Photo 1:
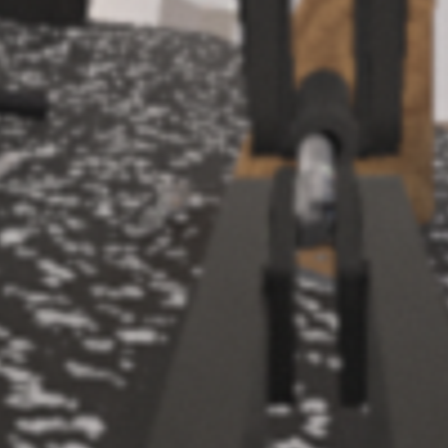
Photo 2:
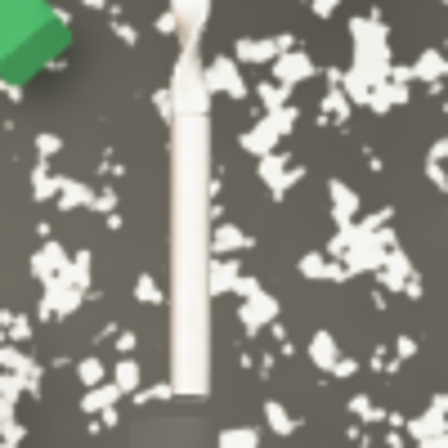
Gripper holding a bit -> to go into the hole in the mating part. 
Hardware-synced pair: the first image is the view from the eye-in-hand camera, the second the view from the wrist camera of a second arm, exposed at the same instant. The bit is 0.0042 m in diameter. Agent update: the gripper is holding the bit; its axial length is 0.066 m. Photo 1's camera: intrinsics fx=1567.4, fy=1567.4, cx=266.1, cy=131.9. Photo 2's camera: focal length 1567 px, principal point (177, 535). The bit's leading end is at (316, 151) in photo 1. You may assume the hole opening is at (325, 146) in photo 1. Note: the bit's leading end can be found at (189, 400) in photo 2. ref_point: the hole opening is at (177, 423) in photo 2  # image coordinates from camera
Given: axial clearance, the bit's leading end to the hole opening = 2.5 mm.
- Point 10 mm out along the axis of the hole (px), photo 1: (326, 161)
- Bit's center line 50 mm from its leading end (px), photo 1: (315, 207)
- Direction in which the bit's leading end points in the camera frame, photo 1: [0.03, -0.11, 0.99]
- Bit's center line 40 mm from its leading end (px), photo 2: (190, 18)
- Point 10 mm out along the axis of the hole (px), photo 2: (177, 329)
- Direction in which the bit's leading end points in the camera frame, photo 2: [0.00, 1.00, -0.02]
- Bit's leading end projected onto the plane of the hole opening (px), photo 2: (189, 424)
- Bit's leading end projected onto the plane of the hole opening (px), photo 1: (316, 147)
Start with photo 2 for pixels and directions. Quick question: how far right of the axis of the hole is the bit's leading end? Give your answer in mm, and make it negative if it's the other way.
1.3
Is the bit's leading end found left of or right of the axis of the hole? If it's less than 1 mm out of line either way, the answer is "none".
Right
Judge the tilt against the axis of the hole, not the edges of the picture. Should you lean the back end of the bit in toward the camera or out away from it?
away
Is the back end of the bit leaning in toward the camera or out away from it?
toward
